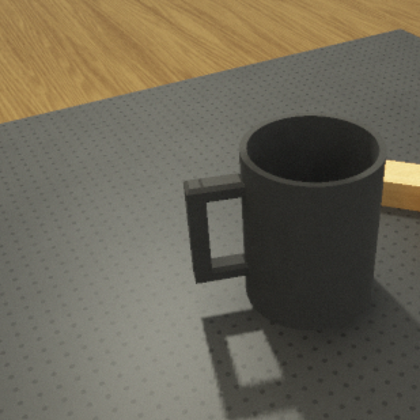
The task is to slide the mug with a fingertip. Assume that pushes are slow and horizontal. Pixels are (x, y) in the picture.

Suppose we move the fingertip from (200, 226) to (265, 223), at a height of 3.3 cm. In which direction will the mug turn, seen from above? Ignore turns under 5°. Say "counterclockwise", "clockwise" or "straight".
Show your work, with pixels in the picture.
In the picture, it goes mostly right.
The center of mass is at (298, 231). Projected to the push's height, it's at (298, 239).
The push's line passes above the center of mass.
Pushing right, above the center of mass, turns it clockwise.
Answer: clockwise
